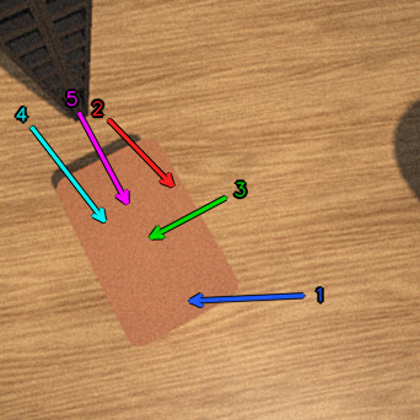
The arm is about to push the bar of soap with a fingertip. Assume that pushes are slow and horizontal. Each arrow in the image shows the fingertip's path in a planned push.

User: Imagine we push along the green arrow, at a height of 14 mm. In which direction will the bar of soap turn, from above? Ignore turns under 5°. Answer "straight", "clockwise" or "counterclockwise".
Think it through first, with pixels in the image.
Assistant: The push goes from (224, 198) to (151, 236).
In the image, it goes mostly left.
The center of mass is at (145, 238).
The push's line passes through the center of mass.
Pushing left, through the center of mass, slides it with almost no turn.
Answer: straight
